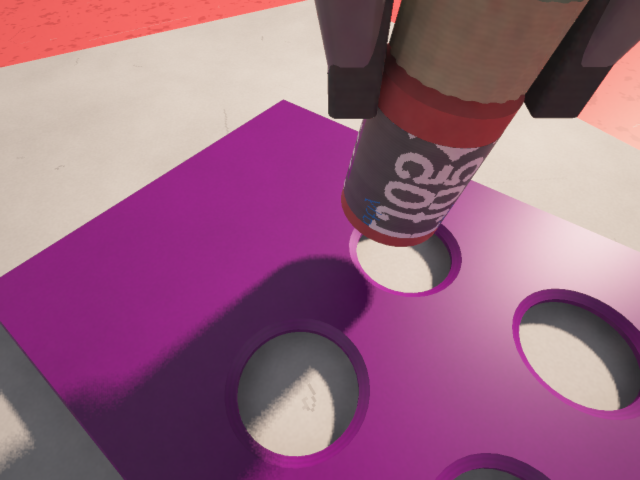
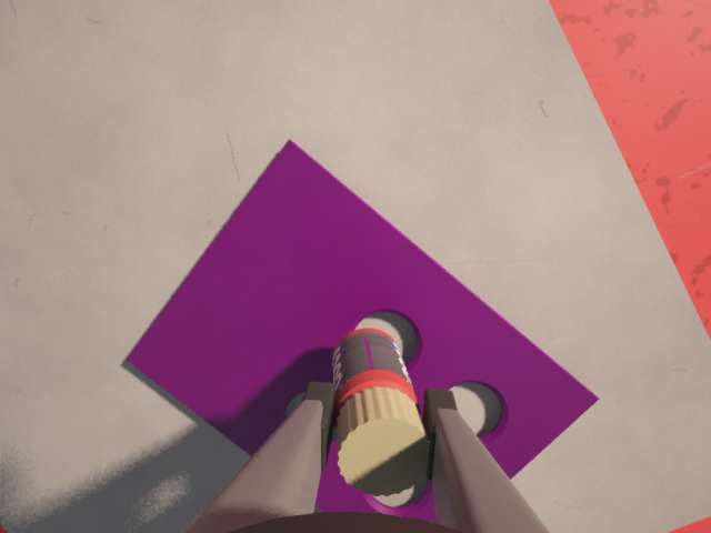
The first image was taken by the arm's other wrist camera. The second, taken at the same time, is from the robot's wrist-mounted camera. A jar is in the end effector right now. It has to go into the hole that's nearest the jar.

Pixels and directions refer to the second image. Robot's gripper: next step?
Swing the jar's tail end 8° to the left and 4° toward the viewer, pivoting on its leading end. Shift the jar 6.0 mm to the right and 0.7 mm away from the viewer. Then slide it straight in.
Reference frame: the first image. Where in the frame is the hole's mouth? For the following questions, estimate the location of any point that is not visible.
(404, 248)
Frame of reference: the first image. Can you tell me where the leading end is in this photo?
(387, 210)
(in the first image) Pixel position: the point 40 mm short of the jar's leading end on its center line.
(475, 24)
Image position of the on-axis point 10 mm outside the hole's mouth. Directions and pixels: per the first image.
(412, 221)
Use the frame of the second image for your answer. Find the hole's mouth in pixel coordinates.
(384, 344)
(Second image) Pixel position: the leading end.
(365, 355)
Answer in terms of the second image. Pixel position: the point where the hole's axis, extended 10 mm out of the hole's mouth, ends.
(383, 356)
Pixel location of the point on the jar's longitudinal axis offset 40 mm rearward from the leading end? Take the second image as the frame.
(380, 436)
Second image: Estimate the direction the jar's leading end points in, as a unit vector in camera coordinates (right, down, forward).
[-0.06, -0.27, 0.96]
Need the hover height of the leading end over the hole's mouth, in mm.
12.7 mm
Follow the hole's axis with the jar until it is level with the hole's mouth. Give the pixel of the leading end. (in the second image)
(367, 341)
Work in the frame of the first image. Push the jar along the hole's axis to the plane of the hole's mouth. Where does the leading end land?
(380, 245)
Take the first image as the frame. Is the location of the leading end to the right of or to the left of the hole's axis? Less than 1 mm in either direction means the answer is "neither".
Left
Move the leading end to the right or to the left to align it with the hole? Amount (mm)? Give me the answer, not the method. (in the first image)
Right, 6.0 mm
